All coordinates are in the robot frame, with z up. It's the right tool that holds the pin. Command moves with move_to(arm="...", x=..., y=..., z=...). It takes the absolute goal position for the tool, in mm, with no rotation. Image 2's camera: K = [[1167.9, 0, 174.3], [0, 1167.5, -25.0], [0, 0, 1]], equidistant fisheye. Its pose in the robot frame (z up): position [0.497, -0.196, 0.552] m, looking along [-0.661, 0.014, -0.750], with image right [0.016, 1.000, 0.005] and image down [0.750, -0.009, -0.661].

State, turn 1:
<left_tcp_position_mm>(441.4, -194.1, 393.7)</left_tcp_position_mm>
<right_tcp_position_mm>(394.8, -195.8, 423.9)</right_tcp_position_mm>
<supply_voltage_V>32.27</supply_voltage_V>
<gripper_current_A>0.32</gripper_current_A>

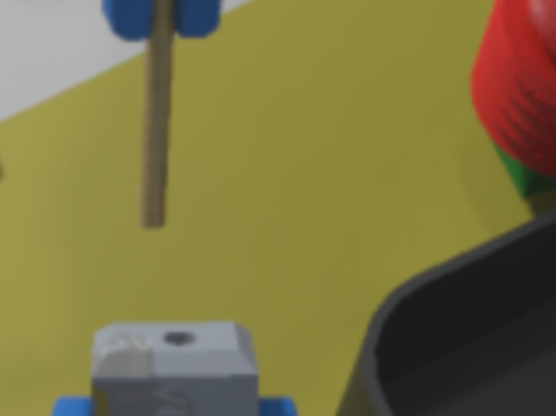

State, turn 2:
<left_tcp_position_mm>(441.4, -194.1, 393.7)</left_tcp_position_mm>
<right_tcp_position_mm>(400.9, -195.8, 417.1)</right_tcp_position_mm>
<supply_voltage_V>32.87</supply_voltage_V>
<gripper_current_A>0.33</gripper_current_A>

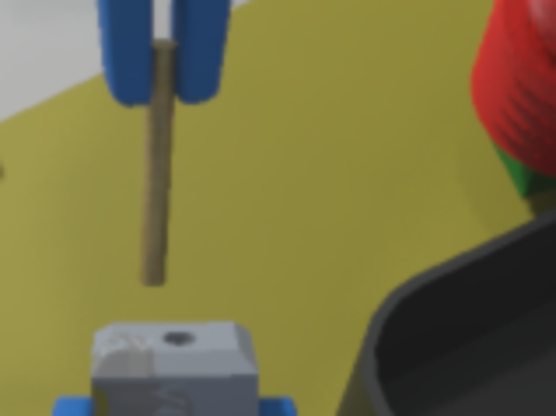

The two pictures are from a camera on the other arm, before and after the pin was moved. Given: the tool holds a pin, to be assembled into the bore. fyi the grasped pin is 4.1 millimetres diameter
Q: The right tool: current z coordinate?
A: 417.1 mm
